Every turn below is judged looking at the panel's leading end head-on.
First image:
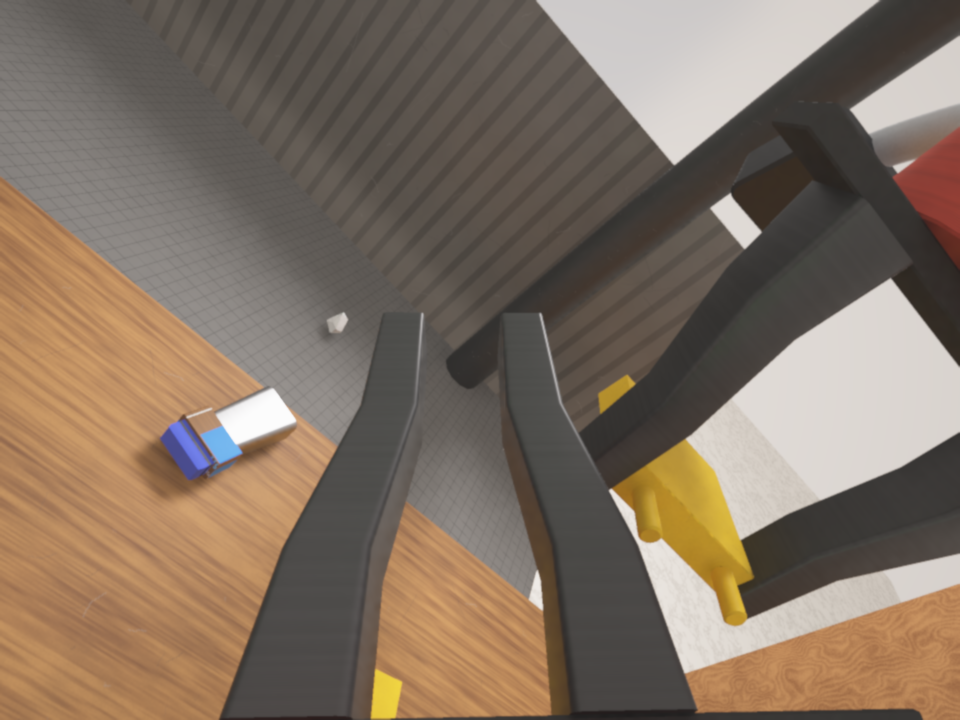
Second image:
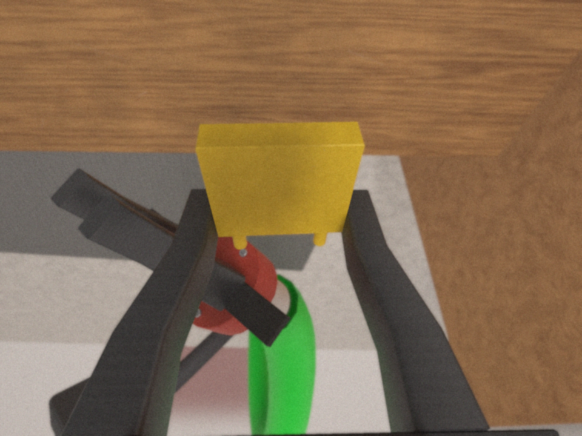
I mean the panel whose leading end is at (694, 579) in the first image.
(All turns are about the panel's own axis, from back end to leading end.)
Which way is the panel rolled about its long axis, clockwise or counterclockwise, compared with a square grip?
Clockwise
